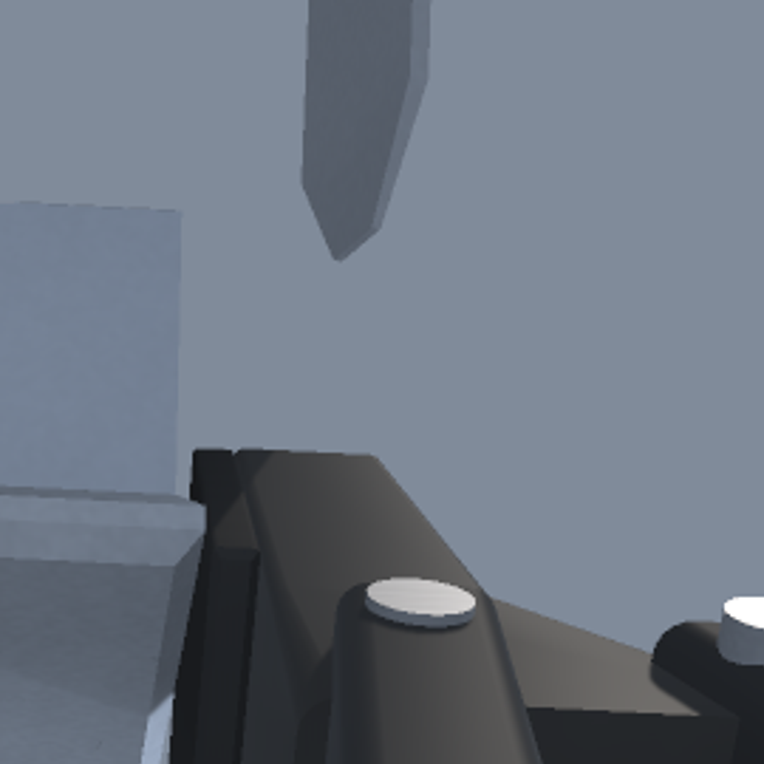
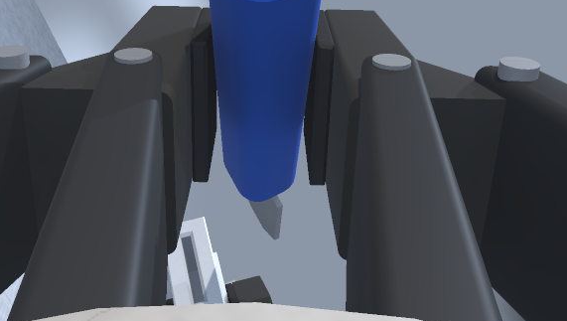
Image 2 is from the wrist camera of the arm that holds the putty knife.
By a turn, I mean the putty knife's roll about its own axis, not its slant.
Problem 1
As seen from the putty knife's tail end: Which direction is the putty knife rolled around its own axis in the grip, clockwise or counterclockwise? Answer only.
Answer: Counterclockwise
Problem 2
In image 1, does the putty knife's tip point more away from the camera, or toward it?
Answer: Toward
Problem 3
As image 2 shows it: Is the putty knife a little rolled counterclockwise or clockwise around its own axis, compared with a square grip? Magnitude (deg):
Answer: Counterclockwise, 29.3°
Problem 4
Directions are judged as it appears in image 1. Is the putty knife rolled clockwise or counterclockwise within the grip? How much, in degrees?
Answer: Clockwise, 29.3°
